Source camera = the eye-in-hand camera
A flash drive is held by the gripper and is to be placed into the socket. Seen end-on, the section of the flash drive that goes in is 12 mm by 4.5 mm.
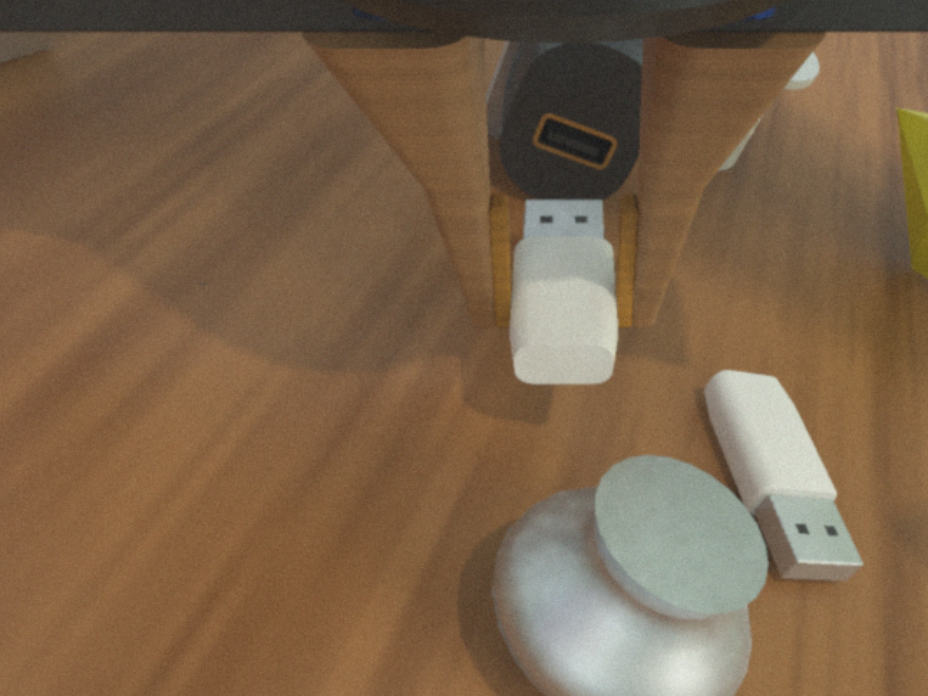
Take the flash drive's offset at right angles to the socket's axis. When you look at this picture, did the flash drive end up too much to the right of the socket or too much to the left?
left
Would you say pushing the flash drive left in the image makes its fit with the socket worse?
Yes
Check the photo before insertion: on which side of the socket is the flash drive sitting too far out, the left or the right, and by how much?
The left, 2.0 mm
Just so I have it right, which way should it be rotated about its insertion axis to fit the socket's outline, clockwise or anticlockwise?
Clockwise
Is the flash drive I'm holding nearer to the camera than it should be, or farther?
It's nearer than it should be.
